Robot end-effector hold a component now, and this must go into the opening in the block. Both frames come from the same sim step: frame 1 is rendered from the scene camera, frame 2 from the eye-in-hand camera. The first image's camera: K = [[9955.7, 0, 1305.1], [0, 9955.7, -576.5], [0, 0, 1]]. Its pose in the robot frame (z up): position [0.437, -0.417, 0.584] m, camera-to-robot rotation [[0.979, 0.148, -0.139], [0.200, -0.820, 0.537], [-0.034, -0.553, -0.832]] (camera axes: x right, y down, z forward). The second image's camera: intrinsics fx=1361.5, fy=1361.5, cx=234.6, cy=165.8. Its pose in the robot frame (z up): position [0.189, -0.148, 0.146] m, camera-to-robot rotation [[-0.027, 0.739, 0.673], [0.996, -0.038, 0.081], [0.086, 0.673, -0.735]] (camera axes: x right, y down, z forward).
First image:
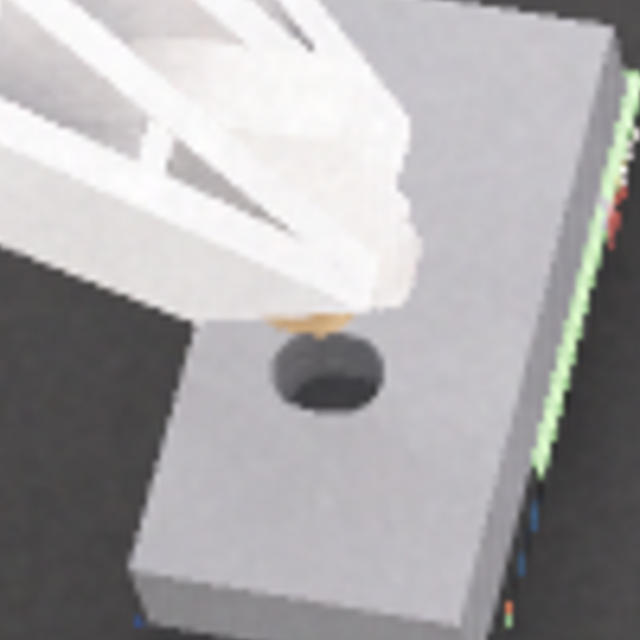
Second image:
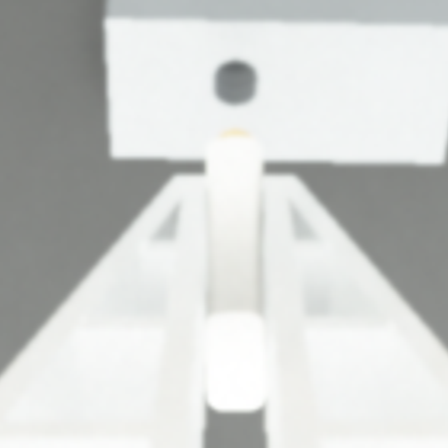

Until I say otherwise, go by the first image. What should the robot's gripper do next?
Turn the component 3° clockwise, as seen from its tail end. Then slide it straight in.
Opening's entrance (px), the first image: (328, 372)
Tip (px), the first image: (308, 300)
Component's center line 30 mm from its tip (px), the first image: (240, 102)
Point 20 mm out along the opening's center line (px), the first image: (284, 245)
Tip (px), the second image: (235, 148)
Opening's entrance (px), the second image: (235, 83)
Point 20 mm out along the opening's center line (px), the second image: (235, 195)
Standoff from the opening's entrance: 11.6 mm
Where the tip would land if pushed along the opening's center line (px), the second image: (235, 85)
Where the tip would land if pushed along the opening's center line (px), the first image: (333, 373)
